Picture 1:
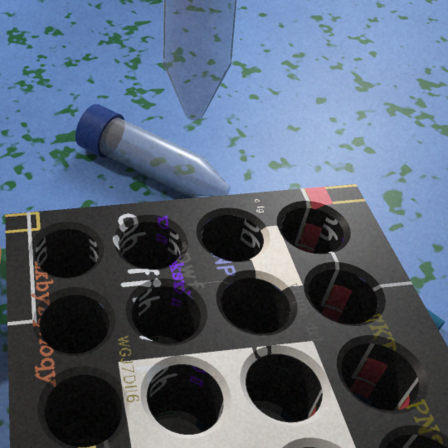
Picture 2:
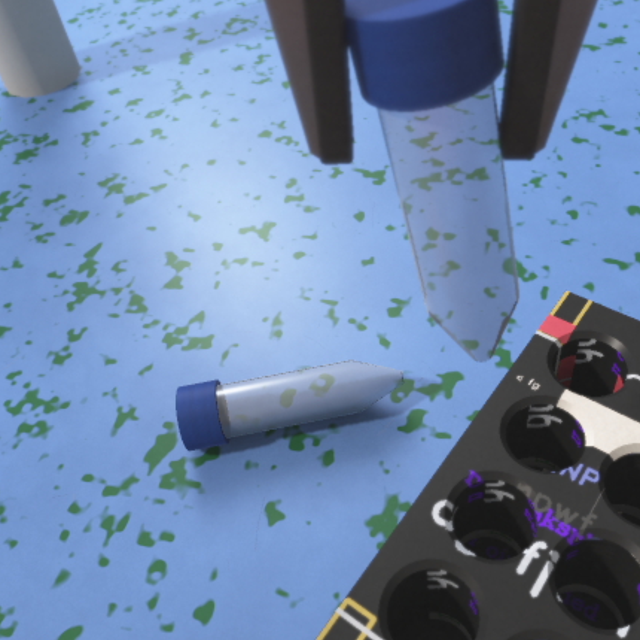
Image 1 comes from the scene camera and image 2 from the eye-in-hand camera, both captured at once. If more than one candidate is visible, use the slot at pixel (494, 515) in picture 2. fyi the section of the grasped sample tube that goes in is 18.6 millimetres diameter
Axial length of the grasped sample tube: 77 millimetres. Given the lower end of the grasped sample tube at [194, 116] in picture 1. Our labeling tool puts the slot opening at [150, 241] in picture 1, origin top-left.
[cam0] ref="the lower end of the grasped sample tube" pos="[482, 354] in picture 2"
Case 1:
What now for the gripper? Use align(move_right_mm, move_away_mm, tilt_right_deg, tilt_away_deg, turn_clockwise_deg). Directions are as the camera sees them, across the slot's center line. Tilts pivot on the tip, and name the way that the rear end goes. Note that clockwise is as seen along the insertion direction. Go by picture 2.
align(5.6, -16.8, 9, -3, 0)

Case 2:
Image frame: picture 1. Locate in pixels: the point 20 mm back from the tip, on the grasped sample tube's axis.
[197, 50]

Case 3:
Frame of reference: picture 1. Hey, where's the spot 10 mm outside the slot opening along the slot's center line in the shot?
[152, 220]

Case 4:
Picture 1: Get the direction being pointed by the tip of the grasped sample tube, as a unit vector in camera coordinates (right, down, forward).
[0.04, 0.79, 0.61]

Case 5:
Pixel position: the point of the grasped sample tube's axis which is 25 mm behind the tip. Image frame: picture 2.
[465, 264]

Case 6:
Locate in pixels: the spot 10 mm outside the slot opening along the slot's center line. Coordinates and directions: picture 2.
[496, 494]

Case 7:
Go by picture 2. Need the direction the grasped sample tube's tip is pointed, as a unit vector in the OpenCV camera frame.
[0.22, 0.72, 0.66]

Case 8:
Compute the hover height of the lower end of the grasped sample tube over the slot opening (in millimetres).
39

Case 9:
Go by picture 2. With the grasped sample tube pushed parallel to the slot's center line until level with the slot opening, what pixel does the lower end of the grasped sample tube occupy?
[476, 450]

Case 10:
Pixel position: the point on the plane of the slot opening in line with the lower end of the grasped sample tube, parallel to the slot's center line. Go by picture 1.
[182, 210]

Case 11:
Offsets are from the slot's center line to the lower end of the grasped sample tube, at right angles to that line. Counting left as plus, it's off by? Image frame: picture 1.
-9 mm

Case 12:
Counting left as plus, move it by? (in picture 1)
9 mm
